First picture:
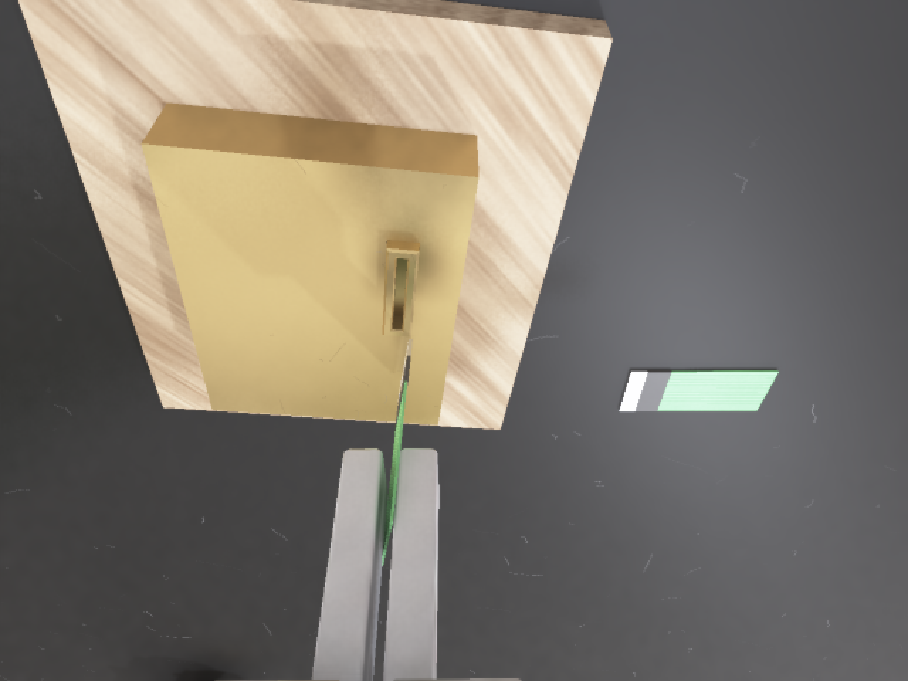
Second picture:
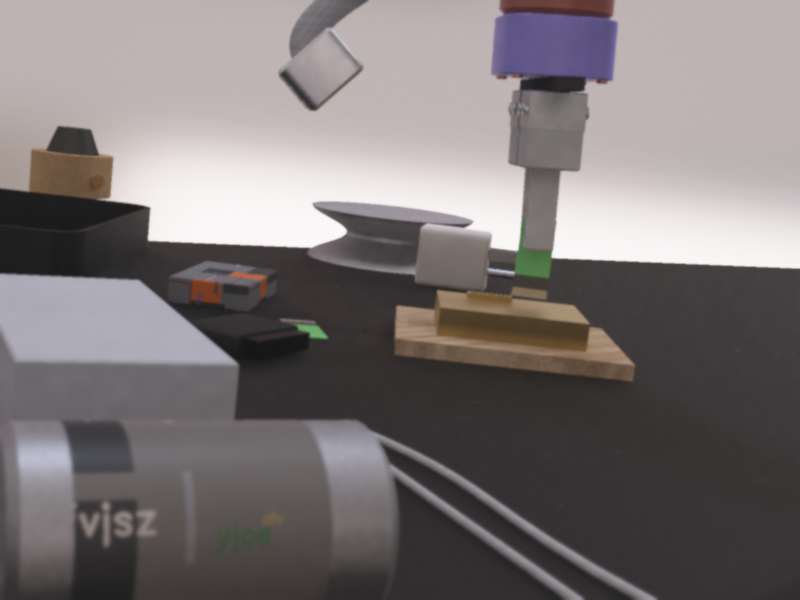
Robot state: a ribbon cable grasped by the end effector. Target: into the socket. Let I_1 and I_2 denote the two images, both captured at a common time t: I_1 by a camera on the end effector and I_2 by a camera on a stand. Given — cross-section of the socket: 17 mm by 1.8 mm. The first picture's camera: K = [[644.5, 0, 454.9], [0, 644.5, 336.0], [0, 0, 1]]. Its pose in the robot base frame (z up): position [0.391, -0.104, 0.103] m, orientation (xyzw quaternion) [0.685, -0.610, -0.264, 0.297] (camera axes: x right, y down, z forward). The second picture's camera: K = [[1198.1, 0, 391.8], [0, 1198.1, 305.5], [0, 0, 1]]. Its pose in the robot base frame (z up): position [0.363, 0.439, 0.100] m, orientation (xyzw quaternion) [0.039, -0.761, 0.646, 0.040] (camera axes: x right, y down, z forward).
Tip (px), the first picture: (405, 366)
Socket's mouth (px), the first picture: (399, 297)
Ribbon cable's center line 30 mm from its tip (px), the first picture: (390, 507)
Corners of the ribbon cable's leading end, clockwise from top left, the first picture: (408, 338), (412, 339), (402, 391), (399, 391)
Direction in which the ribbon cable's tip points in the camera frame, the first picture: [0.03, -0.73, 0.68]
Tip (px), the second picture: (528, 297)
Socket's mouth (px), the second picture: (489, 294)
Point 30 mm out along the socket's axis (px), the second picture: (498, 229)
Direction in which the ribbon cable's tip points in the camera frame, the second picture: [-0.12, 0.97, 0.19]
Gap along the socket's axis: 0.2 mm
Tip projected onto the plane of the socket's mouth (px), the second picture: (528, 297)
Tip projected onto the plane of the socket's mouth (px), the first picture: (405, 365)
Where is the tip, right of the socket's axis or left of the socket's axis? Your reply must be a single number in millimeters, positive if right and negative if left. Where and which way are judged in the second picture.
17.7
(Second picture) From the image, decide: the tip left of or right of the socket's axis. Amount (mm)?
Right, 17.7 mm
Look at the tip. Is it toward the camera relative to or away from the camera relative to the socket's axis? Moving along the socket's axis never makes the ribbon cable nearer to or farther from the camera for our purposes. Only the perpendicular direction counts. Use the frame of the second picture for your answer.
Away
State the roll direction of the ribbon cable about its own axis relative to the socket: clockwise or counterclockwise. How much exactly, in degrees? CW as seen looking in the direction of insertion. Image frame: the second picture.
Clockwise, 3 degrees
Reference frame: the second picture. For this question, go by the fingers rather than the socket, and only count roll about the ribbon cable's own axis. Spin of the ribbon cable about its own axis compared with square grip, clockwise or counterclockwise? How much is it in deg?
Clockwise, 10 degrees
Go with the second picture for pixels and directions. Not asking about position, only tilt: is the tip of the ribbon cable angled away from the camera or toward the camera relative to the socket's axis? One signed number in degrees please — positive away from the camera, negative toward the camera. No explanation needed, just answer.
2
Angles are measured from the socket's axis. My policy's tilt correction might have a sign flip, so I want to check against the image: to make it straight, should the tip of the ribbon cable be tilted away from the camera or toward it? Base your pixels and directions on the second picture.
The tip should be tilted toward the camera.
